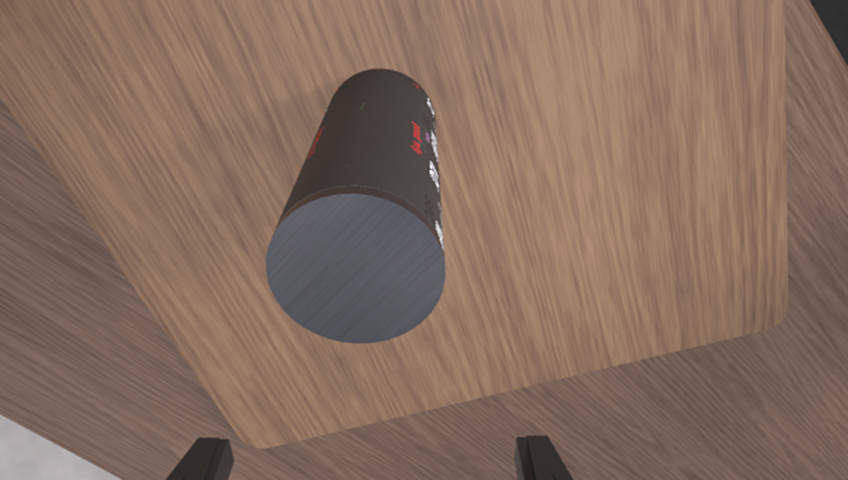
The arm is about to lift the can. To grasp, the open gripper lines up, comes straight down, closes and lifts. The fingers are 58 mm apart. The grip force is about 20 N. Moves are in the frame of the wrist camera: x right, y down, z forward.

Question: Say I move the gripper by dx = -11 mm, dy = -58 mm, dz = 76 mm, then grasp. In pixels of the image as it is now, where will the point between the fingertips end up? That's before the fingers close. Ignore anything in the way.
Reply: (361, 195)

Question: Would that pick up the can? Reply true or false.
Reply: true

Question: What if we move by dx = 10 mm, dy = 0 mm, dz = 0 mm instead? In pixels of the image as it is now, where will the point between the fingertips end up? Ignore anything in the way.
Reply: (420, 447)

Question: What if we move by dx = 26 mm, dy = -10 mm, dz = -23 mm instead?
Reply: (515, 436)
